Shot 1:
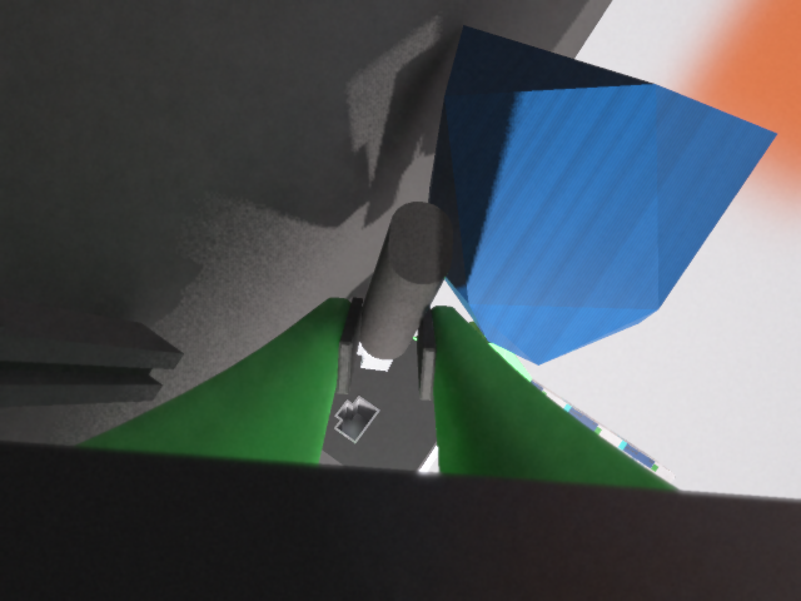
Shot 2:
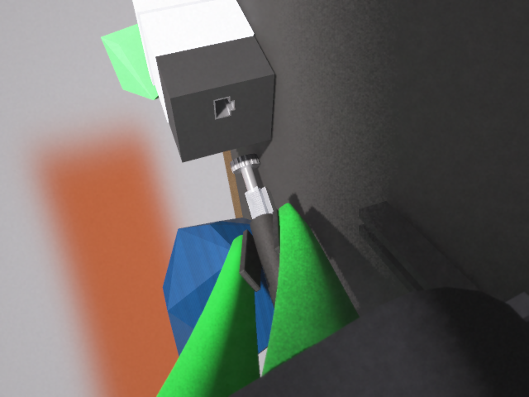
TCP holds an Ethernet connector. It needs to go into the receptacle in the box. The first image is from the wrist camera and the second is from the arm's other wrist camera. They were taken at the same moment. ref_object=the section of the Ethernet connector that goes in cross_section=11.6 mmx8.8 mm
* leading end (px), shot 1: [375, 348]
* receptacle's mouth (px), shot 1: [357, 419]
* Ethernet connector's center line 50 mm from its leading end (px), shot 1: [414, 257]
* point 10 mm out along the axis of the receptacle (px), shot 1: [358, 409]
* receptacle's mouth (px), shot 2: [222, 108]
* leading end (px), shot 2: [257, 194]
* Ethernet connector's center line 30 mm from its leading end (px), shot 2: [275, 253]
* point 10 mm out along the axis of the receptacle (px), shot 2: [228, 122]
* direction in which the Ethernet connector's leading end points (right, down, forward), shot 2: [-0.26, -0.81, 0.52]
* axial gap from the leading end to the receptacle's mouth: 51.1 mm
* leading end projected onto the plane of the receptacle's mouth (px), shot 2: [222, 113]
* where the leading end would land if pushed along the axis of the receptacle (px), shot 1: [363, 410]
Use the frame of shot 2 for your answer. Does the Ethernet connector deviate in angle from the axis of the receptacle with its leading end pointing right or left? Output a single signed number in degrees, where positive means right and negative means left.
5
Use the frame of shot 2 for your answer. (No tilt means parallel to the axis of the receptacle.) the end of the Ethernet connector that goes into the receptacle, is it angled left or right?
right
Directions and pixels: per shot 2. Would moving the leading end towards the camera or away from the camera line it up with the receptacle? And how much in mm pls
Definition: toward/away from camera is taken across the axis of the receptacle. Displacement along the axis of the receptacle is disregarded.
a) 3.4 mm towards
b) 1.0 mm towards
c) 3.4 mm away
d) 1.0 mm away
a
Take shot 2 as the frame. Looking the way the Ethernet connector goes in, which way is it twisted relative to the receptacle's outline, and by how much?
Counterclockwise, 31°
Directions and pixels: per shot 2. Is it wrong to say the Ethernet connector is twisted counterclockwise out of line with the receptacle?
No
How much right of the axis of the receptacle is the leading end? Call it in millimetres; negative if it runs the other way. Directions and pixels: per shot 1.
1.6
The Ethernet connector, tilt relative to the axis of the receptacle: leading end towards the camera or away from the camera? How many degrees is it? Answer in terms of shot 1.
away, 2°
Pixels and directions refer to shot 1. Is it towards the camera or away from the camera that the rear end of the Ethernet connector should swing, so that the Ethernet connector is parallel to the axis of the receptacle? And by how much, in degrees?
away, 2°
